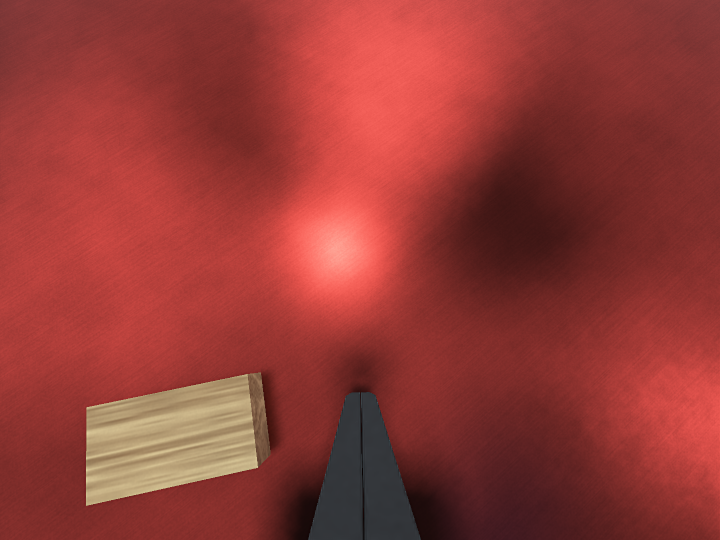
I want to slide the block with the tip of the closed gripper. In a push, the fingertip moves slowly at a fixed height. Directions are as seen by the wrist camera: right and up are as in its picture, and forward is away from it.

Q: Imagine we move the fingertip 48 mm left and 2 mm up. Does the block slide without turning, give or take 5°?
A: No
